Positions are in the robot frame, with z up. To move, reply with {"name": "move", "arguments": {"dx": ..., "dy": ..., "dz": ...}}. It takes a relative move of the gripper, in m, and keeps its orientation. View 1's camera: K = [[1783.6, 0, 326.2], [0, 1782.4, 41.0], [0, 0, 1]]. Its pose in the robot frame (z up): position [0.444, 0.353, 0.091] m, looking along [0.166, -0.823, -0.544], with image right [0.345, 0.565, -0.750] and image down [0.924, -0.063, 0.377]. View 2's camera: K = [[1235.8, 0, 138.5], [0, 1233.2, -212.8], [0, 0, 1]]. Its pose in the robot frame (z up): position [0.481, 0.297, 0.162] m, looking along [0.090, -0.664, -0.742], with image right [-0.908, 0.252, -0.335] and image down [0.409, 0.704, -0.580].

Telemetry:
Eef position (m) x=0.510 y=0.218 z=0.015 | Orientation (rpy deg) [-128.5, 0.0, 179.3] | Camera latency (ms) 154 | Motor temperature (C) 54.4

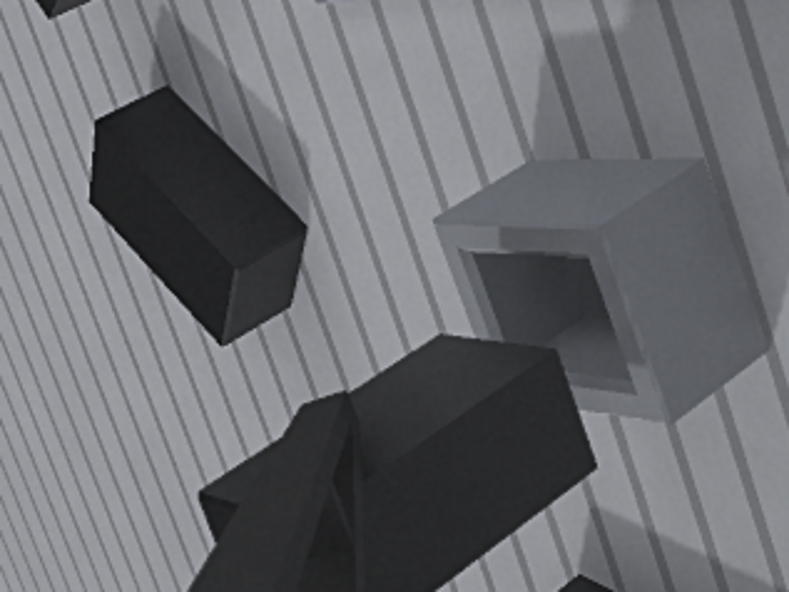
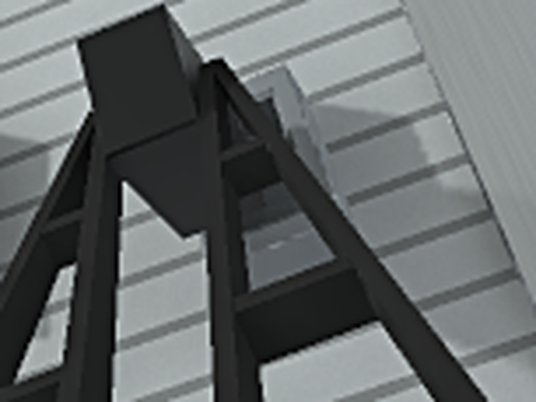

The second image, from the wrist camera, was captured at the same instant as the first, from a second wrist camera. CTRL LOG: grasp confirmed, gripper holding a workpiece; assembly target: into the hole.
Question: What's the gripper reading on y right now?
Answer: 0.218
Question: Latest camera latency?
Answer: 154 ms
